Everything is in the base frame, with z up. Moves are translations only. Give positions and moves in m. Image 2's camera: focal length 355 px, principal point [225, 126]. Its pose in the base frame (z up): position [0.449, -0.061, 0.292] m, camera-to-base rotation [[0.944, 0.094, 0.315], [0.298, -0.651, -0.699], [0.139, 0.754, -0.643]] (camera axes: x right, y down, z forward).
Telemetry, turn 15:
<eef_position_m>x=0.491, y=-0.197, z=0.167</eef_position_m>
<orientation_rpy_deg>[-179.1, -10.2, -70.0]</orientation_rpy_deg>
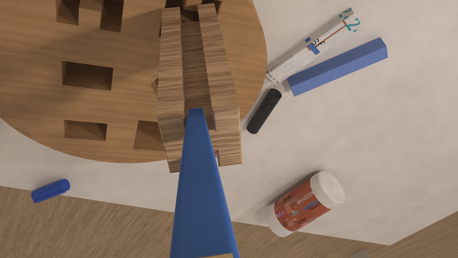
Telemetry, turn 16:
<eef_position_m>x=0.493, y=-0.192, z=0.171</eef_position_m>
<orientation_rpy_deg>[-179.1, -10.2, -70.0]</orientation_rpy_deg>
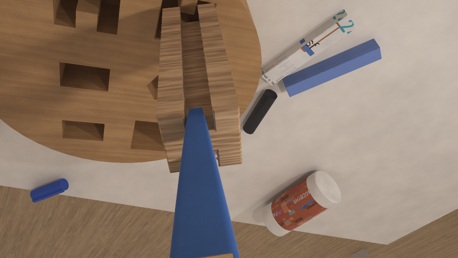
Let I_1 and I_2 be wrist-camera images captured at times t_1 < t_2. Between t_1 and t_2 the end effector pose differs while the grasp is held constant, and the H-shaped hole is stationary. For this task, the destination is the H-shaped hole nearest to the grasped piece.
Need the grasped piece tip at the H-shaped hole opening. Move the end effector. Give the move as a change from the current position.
x=-0.005, y=0.000, z=-0.009

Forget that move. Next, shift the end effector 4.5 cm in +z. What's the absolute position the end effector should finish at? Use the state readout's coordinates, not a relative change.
x=0.493, y=-0.192, z=0.216
